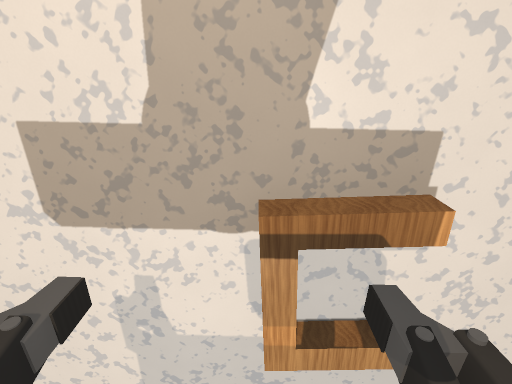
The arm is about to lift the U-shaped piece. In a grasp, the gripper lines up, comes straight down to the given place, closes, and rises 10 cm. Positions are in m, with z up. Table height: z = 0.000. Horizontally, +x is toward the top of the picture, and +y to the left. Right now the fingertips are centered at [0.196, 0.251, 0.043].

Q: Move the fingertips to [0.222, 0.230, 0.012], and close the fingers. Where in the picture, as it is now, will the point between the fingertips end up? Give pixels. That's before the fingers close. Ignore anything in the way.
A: [280, 198]

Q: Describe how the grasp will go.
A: A finger hits the U-shaped piece on the way in.
